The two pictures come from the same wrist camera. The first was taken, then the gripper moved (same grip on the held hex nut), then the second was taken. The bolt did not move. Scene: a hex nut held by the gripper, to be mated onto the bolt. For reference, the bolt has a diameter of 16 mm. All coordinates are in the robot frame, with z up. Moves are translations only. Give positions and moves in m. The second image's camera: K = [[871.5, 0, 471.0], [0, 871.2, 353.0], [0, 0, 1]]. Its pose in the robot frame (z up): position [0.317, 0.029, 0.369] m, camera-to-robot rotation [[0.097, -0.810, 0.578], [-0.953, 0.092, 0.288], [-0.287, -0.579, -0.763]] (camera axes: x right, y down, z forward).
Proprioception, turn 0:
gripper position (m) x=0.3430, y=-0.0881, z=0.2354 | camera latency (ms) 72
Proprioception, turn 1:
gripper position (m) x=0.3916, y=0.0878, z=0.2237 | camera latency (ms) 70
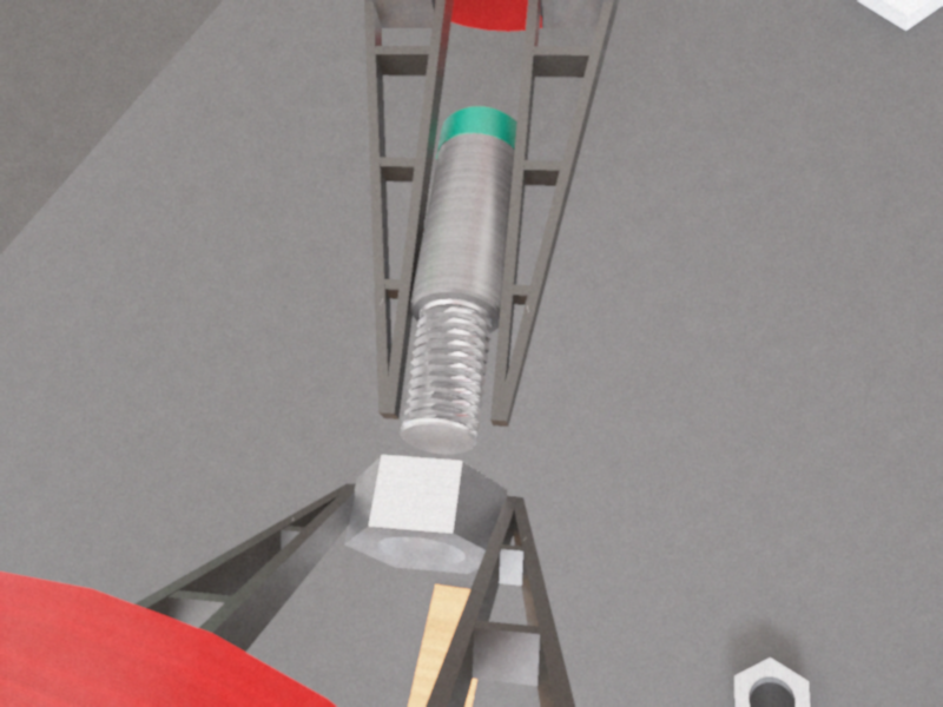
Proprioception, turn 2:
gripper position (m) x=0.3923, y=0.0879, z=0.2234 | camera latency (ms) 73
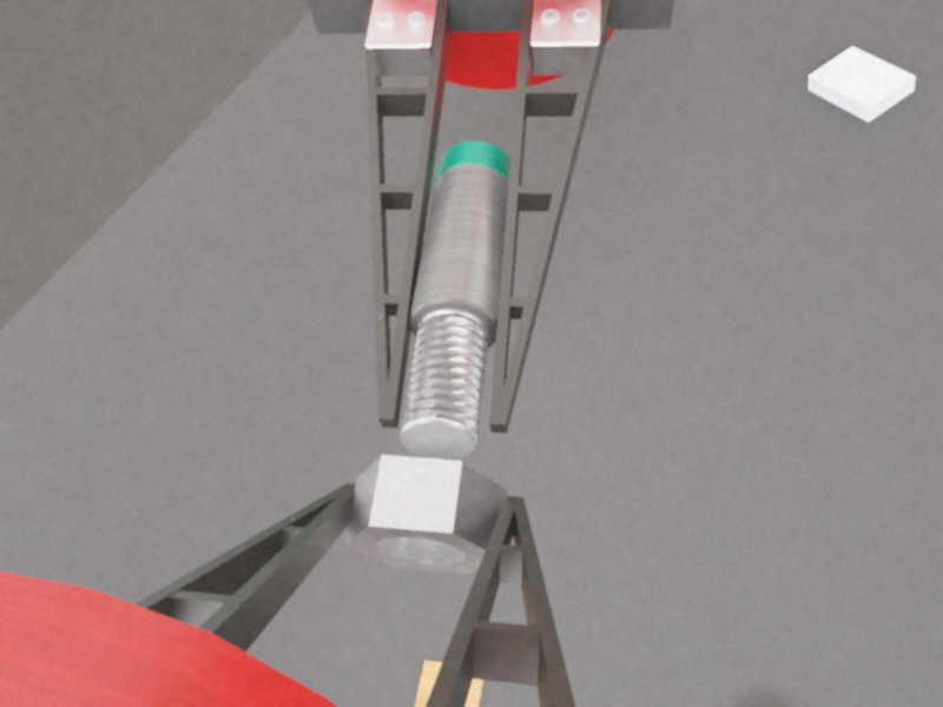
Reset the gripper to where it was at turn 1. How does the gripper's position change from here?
x=-0.0007, y=-0.0001, z=0.0003
